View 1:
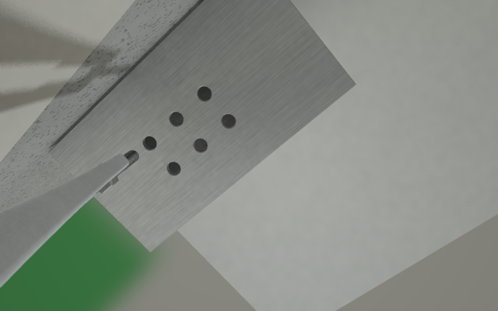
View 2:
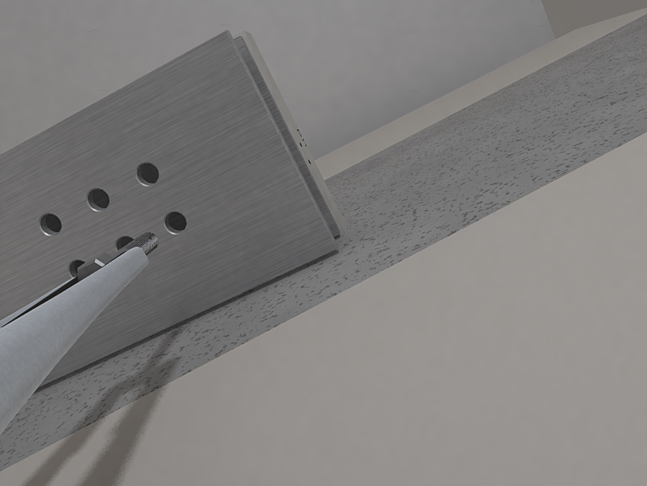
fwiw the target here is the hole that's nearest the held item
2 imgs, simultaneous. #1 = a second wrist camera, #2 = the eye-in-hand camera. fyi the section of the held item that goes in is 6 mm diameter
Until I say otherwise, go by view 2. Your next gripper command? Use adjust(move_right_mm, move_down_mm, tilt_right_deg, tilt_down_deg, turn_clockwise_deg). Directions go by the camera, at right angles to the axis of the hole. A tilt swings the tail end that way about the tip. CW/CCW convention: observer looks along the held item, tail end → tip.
adjust(0.1, 0.2, 0, 0, 0)
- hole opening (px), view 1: (149,143)
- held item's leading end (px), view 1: (133,155)
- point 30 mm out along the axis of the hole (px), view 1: (129,158)
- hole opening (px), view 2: (175,222)
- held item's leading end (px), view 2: (149,241)
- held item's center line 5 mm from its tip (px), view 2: (143,245)
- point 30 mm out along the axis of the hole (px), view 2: (143,246)
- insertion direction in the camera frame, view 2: [0.05, -0.26, 0.96]
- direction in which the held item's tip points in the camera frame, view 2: [0.05, -0.26, 0.96]
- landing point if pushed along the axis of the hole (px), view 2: (174,222)
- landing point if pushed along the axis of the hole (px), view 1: (149,143)
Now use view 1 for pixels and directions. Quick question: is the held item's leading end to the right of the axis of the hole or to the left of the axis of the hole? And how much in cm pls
0.0 cm
